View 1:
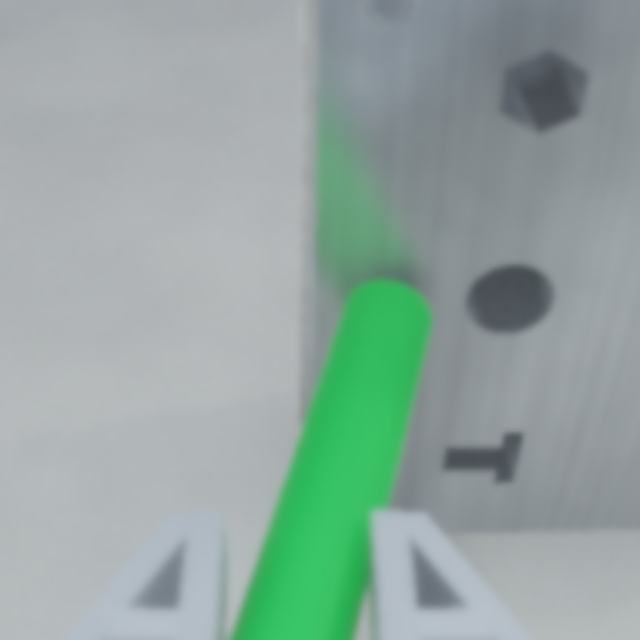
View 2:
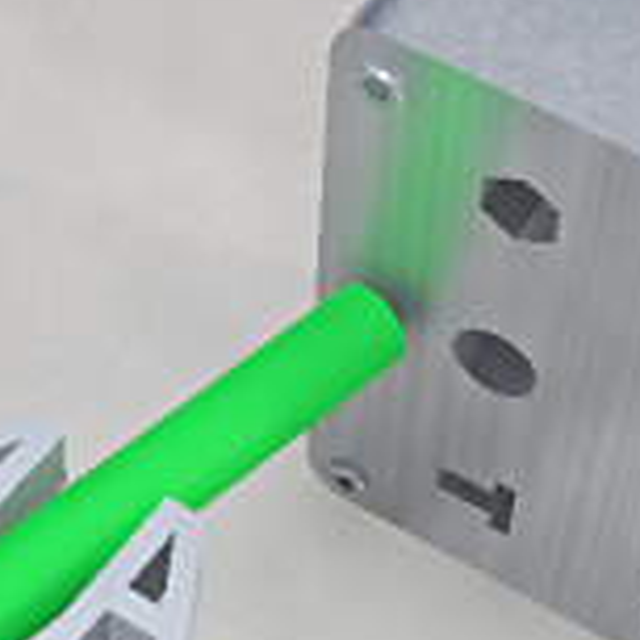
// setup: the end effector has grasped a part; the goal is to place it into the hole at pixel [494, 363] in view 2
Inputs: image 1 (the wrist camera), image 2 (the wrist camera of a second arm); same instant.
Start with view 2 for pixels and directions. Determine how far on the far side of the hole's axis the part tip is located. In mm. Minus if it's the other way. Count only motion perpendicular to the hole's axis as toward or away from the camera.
4
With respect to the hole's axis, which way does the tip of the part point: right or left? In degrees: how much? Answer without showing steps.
right, 15 deg
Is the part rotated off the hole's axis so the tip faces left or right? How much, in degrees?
right, 15 deg
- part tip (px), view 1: (388, 317)
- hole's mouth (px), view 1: (510, 300)
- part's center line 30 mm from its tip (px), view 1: (320, 547)
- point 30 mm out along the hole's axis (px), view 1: (569, 540)
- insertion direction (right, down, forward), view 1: [-0.03, -0.79, 0.62]
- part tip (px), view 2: (372, 322)
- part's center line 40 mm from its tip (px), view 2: (43, 565)
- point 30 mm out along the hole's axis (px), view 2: (327, 608)
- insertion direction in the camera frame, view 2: [0.52, -0.67, 0.53]
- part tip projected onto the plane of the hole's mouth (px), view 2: (380, 312)
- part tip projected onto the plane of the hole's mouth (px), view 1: (386, 307)
